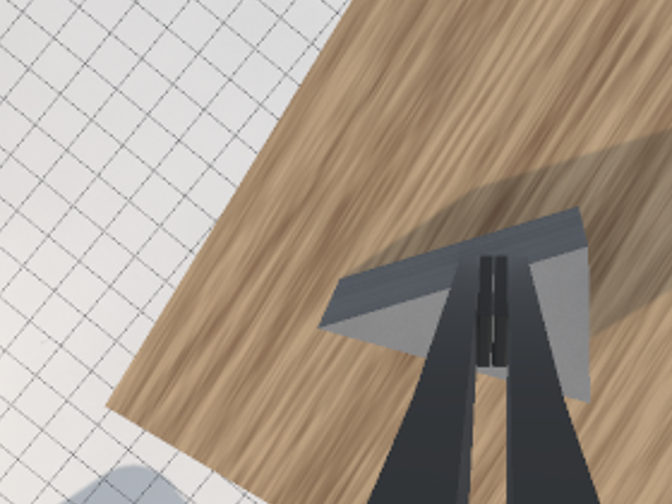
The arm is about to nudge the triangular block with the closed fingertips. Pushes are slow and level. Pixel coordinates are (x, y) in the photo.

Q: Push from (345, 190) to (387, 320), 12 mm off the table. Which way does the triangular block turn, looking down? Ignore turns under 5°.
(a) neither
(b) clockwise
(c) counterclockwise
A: c
